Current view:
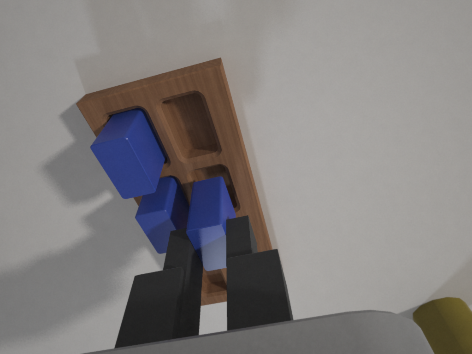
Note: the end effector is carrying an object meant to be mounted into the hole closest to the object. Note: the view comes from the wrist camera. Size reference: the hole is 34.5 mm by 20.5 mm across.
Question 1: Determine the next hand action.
It's lined up and straight, so slide it straight in.
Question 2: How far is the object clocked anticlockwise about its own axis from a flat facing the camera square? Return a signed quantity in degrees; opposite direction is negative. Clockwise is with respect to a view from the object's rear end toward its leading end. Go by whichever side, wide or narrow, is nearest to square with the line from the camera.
+18
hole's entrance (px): x=214, y=192
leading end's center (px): x=215, y=199
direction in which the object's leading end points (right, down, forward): [-0.03, -0.59, 0.80]
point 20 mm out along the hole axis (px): x=213, y=216
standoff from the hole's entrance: 5.3 mm
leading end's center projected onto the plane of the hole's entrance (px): x=215, y=193
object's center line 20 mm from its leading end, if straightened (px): x=214, y=224
